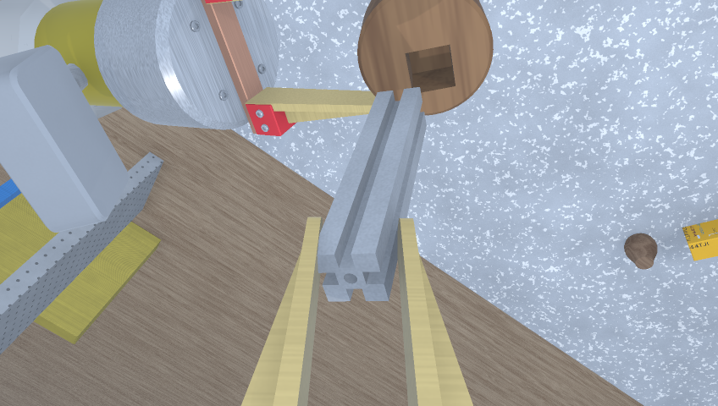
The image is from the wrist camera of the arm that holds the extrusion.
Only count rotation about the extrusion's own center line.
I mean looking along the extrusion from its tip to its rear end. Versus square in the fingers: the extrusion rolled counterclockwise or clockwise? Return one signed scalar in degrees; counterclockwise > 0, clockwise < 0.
-14
